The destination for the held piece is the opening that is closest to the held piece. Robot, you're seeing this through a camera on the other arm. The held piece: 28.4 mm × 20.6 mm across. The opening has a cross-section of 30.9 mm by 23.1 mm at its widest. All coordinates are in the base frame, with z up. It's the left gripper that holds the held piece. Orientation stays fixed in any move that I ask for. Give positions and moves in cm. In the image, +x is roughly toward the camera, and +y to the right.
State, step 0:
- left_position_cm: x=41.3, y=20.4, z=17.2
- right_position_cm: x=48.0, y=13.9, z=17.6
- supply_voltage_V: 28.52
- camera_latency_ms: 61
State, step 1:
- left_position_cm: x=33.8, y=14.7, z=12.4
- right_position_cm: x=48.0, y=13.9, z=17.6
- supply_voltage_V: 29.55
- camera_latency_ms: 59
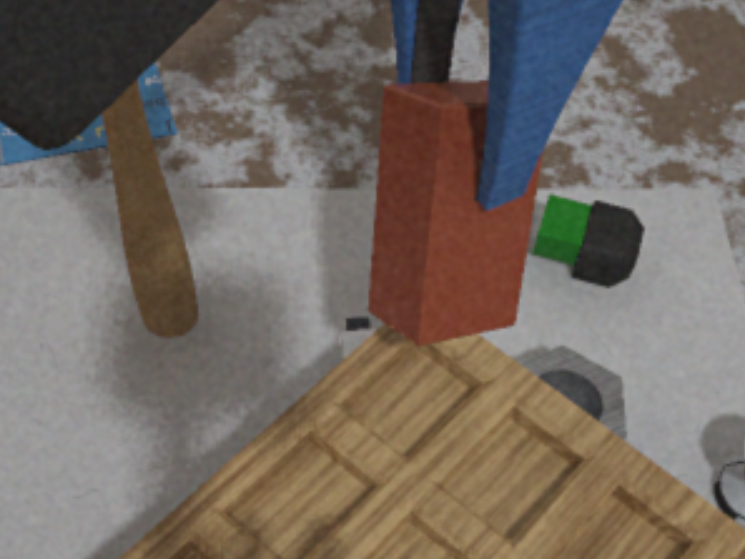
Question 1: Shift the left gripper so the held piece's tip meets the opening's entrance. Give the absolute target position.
x=34.1, y=14.2, z=9.8
